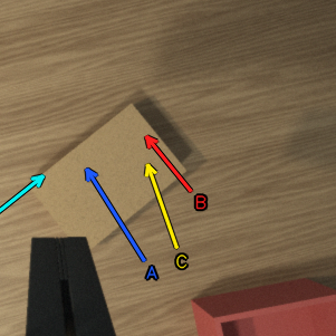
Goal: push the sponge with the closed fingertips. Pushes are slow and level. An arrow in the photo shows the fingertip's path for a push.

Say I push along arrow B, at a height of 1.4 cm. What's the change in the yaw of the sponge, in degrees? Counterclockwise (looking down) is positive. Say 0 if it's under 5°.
34
